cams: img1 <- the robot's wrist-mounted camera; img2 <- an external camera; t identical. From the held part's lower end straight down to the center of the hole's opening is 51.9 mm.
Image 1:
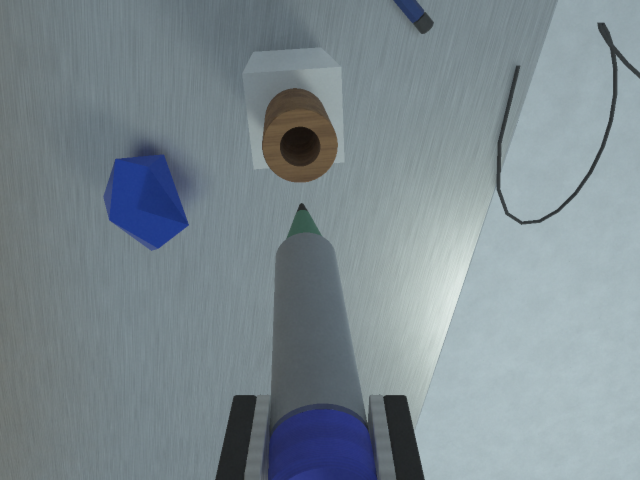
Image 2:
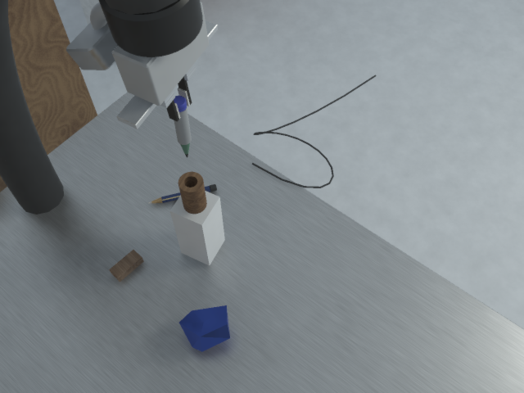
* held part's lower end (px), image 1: (301, 205)
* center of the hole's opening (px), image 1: (300, 146)
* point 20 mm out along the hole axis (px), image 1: (302, 162)
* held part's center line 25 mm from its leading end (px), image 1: (304, 246)
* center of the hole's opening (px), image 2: (190, 181)
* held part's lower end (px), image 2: (187, 156)
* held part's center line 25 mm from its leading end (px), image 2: (184, 143)
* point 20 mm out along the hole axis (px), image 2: (188, 171)
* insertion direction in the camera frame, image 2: [0.00, 0.54, 0.84]
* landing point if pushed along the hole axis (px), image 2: (192, 184)
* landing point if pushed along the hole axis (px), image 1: (295, 155)
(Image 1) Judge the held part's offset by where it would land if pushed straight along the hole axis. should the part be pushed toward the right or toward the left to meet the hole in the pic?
toward the right
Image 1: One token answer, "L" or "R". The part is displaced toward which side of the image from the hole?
L
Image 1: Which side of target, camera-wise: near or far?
Far.
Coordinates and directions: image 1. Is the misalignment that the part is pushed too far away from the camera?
Yes
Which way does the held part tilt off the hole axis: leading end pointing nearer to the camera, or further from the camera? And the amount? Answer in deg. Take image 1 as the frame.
nearer, 2°
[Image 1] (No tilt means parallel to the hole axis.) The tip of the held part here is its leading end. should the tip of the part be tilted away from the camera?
yes
